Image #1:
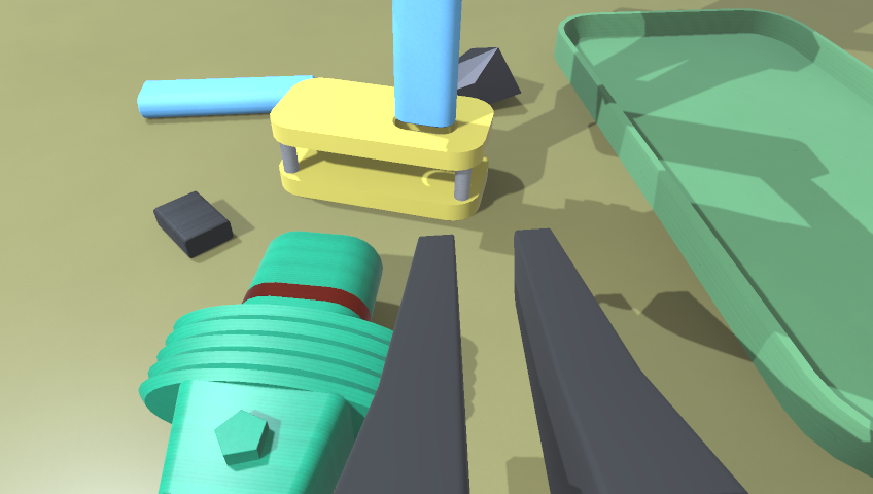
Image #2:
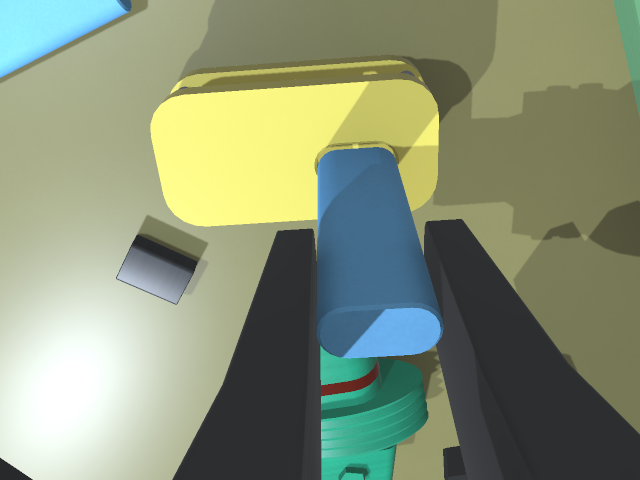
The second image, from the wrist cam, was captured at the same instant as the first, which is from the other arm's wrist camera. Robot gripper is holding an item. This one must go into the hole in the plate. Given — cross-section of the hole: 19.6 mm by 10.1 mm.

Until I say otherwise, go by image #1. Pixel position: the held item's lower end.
(425, 118)
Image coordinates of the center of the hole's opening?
(425, 122)
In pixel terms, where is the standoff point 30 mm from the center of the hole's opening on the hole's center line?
(426, 28)
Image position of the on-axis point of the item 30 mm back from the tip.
(426, 23)
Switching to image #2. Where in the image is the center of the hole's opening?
(356, 164)
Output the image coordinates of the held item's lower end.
(357, 166)
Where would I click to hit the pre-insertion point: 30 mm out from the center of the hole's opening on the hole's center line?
(364, 219)
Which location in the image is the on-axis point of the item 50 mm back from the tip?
(372, 275)
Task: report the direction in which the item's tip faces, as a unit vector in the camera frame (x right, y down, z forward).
[0.00, -0.48, 0.88]
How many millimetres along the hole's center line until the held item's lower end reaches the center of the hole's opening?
1.6 mm
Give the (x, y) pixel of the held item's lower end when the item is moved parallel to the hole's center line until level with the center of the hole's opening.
(356, 164)
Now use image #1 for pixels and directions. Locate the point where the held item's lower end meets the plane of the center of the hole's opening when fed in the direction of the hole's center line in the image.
(425, 122)
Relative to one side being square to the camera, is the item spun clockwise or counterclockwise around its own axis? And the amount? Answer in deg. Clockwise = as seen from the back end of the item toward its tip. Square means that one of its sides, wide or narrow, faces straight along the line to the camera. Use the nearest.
clockwise, 13°
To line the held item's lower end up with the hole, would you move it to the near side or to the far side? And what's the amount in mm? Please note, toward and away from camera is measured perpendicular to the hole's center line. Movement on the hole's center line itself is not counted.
0.0 mm
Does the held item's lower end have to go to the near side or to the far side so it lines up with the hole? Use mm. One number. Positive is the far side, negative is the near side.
0.0
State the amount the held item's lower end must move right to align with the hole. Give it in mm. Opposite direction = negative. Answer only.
0.0
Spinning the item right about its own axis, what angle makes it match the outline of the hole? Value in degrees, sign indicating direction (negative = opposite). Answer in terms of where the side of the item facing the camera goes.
0
